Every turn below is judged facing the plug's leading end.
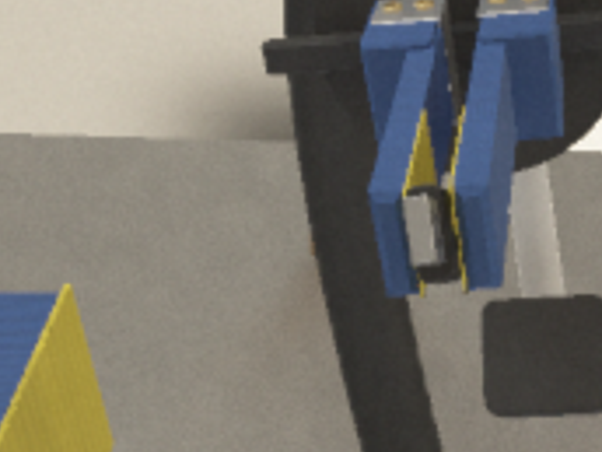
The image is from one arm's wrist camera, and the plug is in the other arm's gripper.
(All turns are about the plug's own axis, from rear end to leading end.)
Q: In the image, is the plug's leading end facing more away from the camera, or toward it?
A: Toward
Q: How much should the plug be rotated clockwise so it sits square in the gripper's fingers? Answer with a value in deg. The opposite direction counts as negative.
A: 5
